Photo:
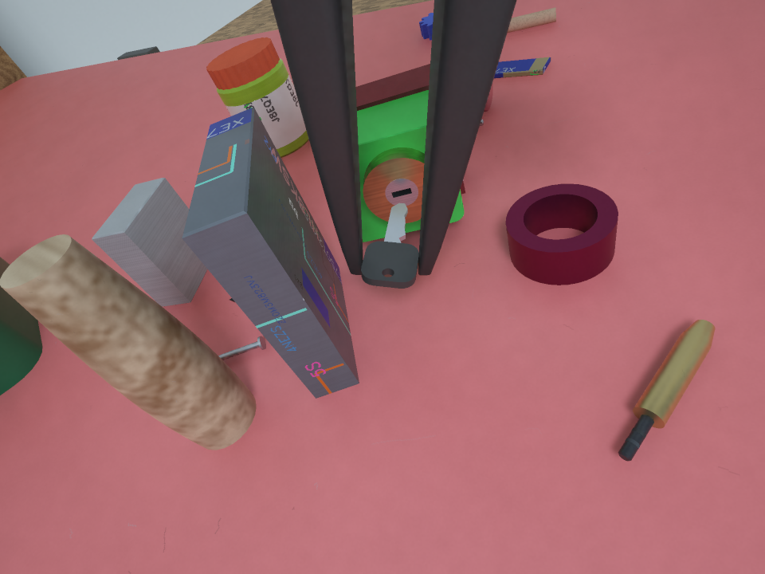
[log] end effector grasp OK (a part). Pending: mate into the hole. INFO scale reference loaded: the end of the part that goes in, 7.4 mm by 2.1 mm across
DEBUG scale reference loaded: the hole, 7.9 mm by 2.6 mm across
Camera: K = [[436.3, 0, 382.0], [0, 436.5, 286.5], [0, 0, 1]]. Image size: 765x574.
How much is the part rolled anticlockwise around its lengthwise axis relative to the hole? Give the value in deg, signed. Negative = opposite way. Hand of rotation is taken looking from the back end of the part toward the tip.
-17
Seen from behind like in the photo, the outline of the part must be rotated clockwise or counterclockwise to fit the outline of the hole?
counterclockwise
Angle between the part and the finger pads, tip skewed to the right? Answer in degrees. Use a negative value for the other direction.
8
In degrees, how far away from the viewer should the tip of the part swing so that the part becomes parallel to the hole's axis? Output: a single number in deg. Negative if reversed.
2
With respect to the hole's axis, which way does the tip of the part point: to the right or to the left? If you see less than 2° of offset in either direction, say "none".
right
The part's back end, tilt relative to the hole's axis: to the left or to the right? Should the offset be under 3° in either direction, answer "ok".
left
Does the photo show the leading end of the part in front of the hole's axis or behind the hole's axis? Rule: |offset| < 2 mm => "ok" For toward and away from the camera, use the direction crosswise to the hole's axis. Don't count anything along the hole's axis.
ok
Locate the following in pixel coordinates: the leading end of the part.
(402, 205)
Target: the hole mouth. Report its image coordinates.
(401, 192)
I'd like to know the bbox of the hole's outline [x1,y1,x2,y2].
[391, 187, 412, 197]
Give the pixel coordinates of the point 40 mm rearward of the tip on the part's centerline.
(387, 281)
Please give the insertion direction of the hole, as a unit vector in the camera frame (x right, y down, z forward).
[0.02, -0.73, 0.68]
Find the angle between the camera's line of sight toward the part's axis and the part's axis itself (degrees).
39°
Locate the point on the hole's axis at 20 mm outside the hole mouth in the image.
(402, 224)
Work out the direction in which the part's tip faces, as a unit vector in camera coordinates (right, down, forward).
[0.15, -0.74, 0.65]
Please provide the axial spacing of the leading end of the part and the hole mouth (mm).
8.4 mm
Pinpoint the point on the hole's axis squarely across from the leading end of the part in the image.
(401, 205)
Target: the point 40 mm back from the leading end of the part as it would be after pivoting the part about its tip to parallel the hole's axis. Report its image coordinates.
(402, 279)
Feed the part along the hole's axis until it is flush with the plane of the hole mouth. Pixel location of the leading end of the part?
(401, 192)
